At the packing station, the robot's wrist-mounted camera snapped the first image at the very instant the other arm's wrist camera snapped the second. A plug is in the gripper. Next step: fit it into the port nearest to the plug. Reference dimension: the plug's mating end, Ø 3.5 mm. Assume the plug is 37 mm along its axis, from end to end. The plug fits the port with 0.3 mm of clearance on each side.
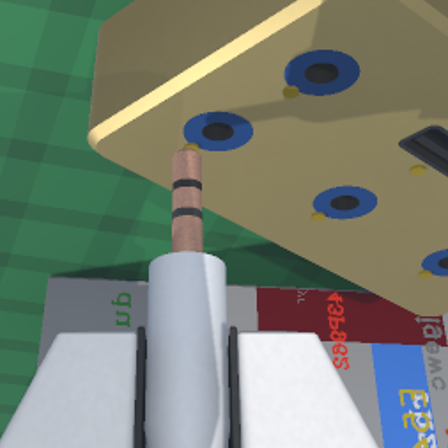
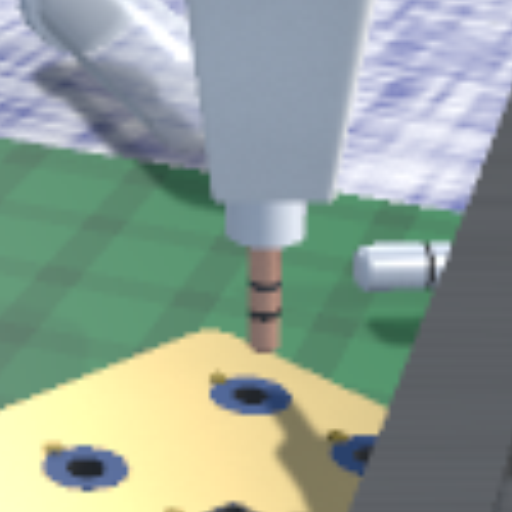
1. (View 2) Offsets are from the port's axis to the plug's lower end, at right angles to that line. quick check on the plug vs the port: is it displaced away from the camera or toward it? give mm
away from the camera, 4 mm
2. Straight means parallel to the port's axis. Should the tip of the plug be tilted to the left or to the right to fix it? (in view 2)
The tip should be tilted to the left.
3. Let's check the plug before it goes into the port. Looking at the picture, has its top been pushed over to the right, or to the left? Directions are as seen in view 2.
Left
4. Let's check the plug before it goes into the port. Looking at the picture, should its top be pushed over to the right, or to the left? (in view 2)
Right
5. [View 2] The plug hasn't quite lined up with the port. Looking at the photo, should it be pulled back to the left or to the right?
It should be pulled back to the left.
